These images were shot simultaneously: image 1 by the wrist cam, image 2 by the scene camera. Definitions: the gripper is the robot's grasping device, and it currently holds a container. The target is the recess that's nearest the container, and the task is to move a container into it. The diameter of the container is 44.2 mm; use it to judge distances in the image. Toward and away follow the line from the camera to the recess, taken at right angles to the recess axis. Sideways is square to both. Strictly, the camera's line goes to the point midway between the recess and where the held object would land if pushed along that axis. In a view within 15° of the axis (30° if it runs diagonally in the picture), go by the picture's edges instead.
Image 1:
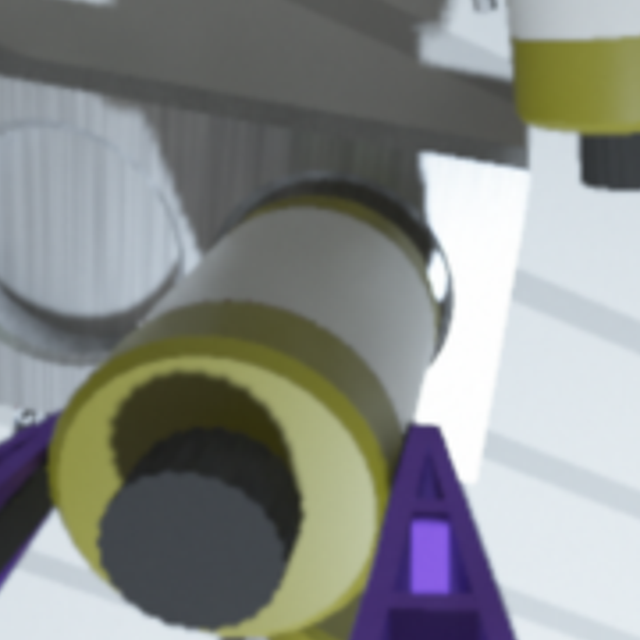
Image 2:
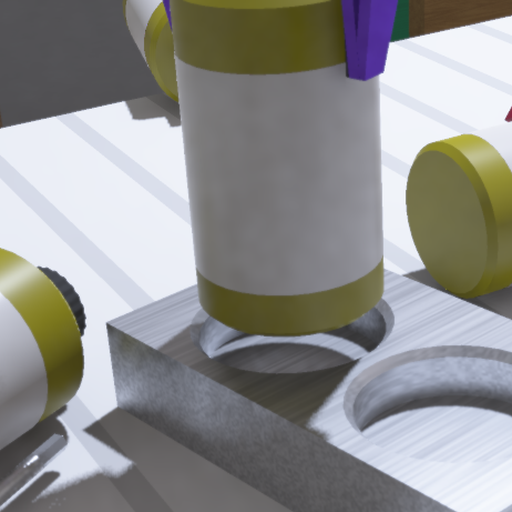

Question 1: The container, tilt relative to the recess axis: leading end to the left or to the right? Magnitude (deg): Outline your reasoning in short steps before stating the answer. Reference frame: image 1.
Leading end at x=324, y=308
50 mm back along its center line: x=265, y=417
If it were straight, that would be at x=266, y=417
The difference has a component of 0.8 px to the left
At about 6.85 px/mm, that's 0.8 / 6.85 = 0.1 mm
Its rear end leans asin(0.1 / 50) = 0° that way
Final answer: 0 degrees
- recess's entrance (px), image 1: x=332, y=296
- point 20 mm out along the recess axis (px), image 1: x=313, y=331
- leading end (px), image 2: x=291, y=297
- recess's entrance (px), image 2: x=291, y=322
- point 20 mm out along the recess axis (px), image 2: x=287, y=246
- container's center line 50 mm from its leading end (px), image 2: x=279, y=93
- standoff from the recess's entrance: 6.8 mm
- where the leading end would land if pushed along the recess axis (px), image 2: x=293, y=322
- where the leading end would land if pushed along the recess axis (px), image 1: x=330, y=297
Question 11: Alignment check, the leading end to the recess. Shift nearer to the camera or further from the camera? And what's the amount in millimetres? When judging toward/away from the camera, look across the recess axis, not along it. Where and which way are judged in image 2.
0.0 mm
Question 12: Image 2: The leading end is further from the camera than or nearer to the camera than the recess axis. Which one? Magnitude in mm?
0.0 mm
